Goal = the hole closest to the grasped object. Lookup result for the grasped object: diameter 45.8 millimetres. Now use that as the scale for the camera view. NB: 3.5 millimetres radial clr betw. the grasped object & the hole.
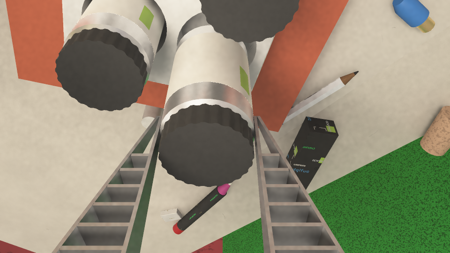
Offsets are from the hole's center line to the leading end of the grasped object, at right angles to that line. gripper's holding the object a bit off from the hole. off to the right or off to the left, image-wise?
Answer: to the left
